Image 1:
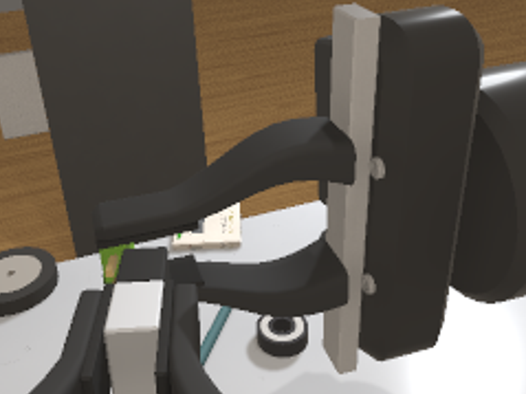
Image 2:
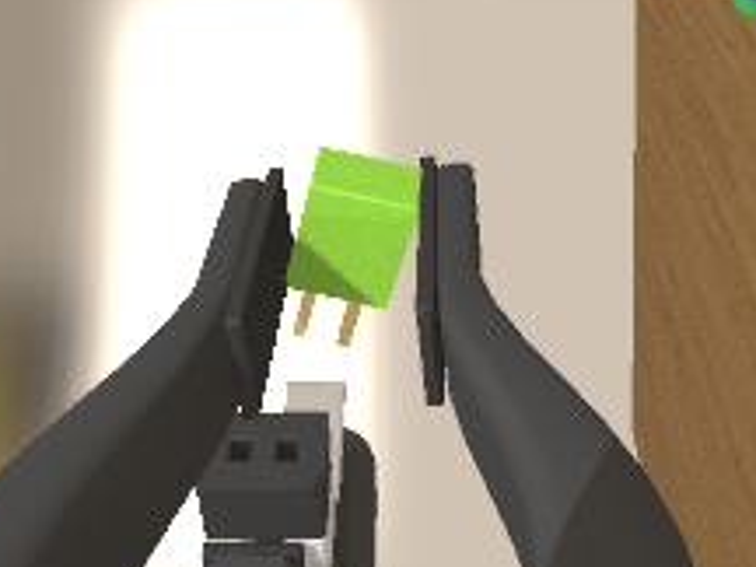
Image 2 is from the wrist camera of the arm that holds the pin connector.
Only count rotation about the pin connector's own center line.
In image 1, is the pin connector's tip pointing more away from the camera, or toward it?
Toward
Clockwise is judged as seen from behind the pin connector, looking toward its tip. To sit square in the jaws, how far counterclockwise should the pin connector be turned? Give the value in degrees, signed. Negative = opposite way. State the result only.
4.2
